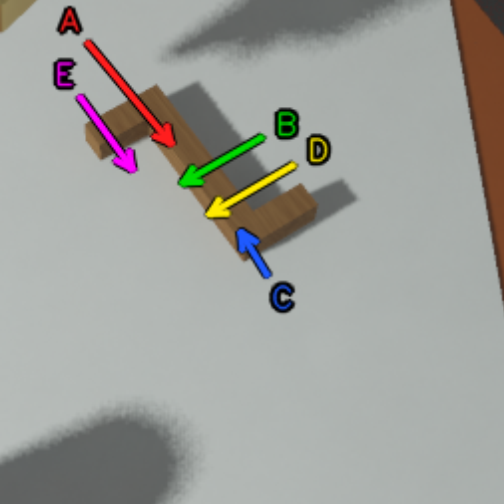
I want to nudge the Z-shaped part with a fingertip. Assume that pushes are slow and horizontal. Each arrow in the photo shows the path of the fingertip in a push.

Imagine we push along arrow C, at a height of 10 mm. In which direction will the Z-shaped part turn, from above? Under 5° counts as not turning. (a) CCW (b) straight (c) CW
b
